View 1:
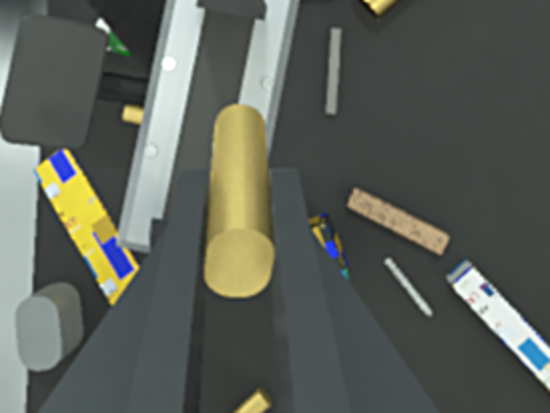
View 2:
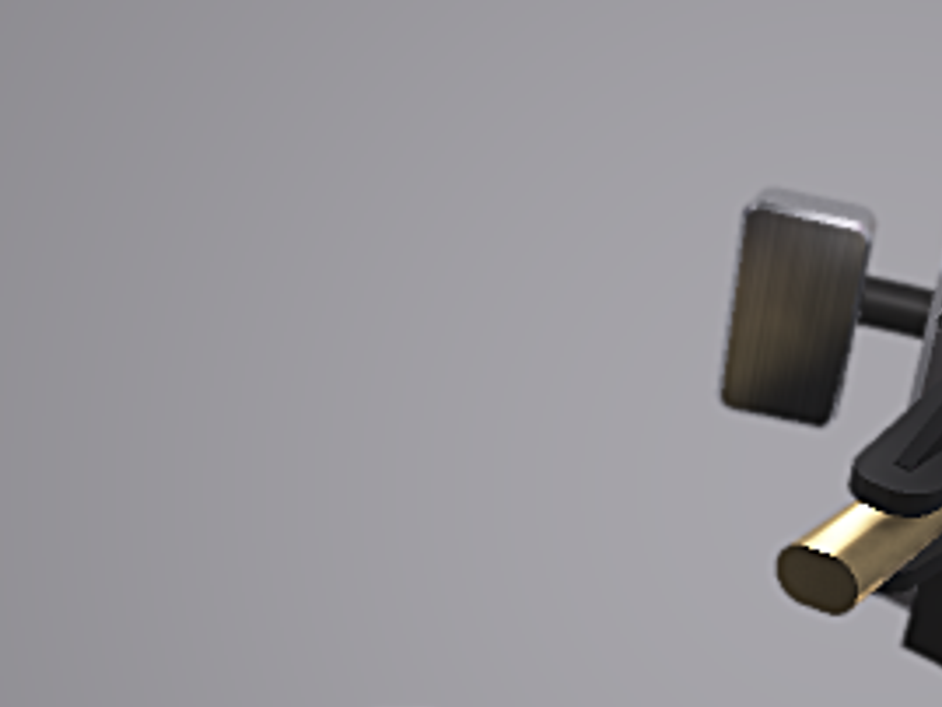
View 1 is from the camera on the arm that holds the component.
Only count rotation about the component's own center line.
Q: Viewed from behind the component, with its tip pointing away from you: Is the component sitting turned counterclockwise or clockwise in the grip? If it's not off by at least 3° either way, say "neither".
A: clockwise
